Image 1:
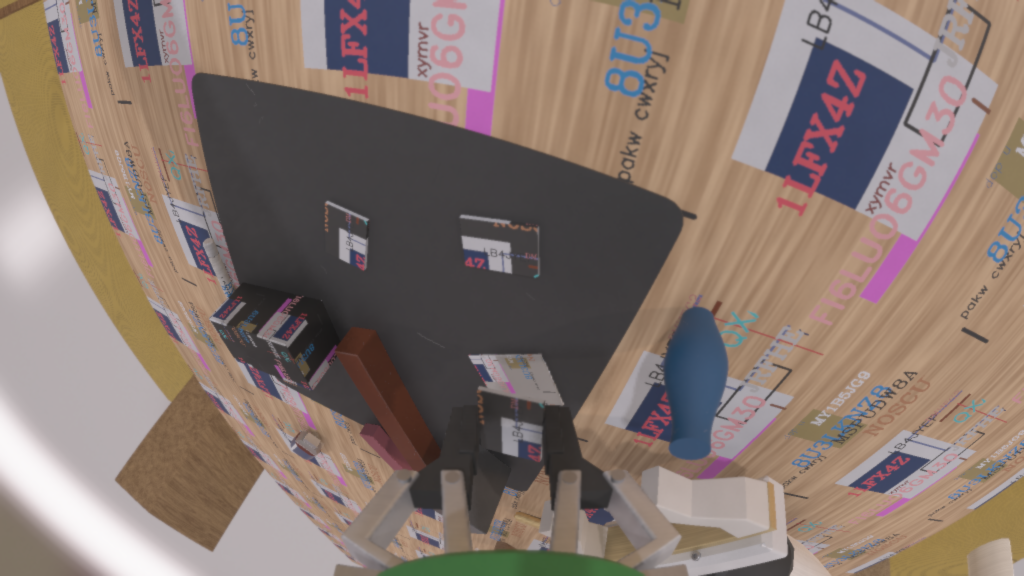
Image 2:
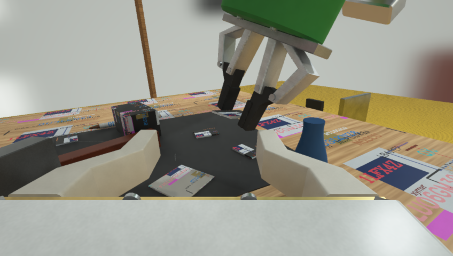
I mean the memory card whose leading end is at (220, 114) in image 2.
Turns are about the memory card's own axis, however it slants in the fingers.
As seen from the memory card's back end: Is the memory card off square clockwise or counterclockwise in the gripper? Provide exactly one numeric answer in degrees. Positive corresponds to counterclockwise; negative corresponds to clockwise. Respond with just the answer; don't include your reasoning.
-18
